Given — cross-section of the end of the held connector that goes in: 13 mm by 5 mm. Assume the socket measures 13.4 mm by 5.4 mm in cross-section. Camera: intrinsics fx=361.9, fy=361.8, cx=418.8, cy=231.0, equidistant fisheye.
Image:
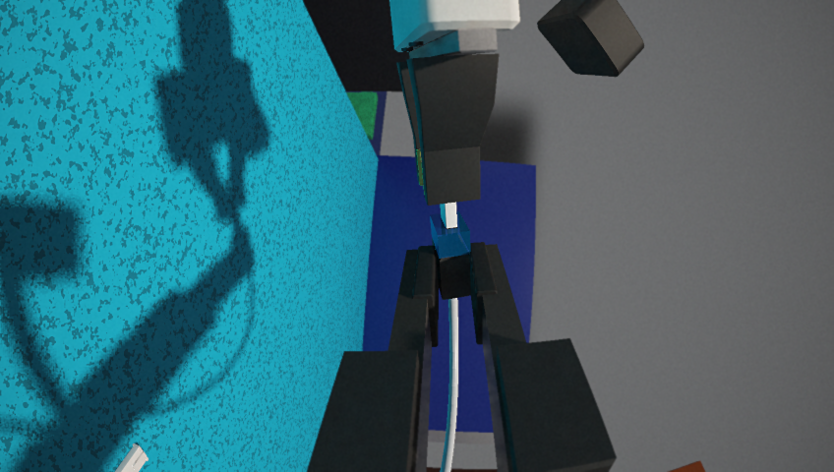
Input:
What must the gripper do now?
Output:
It's lined up and straight, so push it straight in.

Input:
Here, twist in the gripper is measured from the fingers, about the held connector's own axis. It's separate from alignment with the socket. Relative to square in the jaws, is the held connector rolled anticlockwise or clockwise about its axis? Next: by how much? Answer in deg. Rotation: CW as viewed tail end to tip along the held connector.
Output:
0°
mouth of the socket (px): (448, 222)
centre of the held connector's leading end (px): (448, 222)
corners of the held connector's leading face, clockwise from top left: (440, 217), (451, 215), (457, 227), (446, 228)
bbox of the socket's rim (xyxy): [440, 215, 458, 229]
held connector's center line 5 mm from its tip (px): (448, 211)
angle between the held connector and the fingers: 0°
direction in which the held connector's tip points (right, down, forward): [0.09, 0.89, 0.44]
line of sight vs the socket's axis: 65°
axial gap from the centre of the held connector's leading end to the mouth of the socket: 0 mm
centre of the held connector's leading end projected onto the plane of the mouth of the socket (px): (448, 222)
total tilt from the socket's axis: 0°
